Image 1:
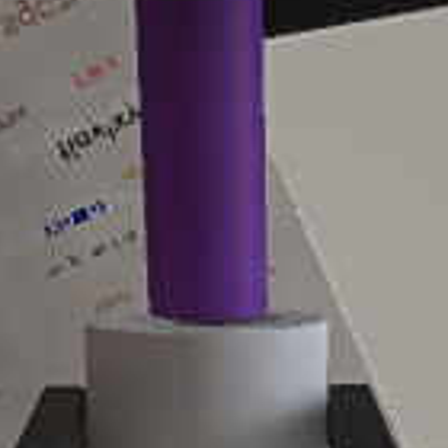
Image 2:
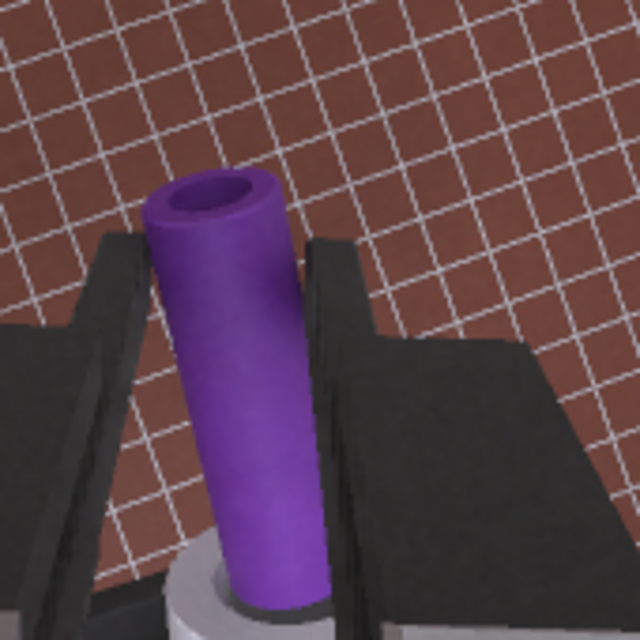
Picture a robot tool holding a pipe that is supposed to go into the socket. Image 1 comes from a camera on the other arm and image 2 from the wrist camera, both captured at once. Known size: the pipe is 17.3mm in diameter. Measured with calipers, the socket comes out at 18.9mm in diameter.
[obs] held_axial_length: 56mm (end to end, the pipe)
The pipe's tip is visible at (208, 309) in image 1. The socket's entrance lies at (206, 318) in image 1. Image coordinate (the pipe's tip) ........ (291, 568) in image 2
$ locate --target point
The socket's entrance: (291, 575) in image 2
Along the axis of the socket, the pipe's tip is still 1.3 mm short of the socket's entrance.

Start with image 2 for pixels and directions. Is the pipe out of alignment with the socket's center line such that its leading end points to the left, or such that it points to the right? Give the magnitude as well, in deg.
6.6° right
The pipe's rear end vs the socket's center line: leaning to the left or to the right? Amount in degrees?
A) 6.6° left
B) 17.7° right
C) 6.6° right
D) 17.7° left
A
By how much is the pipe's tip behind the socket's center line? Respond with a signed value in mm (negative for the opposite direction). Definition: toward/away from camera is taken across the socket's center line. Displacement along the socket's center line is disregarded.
-0.3
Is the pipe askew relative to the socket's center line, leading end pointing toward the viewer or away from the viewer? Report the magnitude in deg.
0.4° away
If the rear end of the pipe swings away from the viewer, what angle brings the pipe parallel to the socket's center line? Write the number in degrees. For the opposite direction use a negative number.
0.4
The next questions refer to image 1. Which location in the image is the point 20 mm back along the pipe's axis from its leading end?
(203, 168)
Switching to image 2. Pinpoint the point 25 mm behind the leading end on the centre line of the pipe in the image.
(257, 412)
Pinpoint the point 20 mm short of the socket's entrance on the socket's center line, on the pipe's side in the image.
(282, 449)
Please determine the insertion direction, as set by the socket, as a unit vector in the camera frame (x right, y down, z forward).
[0.08, 0.90, 0.42]
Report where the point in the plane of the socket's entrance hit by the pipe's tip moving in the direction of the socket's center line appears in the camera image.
(292, 577)
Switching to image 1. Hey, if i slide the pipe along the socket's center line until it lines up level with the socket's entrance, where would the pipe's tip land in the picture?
(208, 318)
